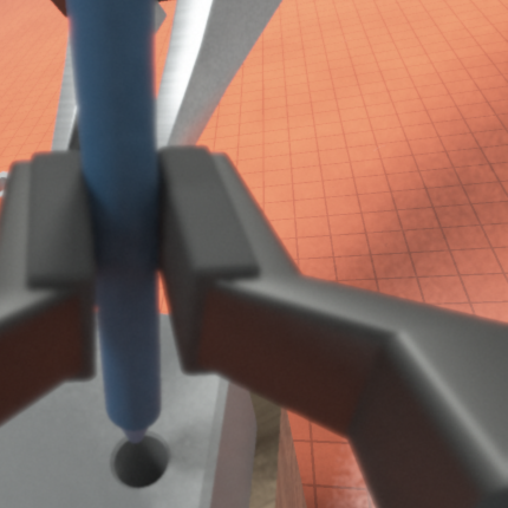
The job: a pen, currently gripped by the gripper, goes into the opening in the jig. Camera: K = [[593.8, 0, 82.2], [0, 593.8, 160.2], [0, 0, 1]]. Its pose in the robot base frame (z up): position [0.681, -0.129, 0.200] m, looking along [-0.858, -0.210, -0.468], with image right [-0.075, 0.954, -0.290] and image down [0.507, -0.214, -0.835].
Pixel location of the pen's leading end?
[135, 445]
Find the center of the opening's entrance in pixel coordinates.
[140, 458]
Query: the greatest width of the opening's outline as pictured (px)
56
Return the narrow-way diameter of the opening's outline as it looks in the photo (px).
50
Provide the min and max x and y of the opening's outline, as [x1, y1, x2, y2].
[113, 433, 167, 486]
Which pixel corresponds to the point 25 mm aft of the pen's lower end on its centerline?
[130, 354]
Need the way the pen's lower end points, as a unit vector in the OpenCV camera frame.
[0.08, 0.84, 0.53]
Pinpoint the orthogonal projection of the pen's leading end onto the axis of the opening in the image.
[134, 444]
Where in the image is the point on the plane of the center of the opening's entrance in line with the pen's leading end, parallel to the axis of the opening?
[141, 459]
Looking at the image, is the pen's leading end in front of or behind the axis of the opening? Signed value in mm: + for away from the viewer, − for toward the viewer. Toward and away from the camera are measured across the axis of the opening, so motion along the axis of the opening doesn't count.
0
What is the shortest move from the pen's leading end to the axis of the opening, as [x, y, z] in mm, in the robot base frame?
[-0.1, -0.2, 0.0]
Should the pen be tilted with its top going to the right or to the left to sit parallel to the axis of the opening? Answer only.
left
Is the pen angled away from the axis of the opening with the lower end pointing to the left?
yes
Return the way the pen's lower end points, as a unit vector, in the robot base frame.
[-0.03, -0.21, -0.98]
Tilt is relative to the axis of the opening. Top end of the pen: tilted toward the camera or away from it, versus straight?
Toward
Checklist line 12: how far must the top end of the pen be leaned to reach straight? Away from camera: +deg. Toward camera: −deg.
6°
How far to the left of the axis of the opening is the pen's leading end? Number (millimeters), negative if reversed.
0
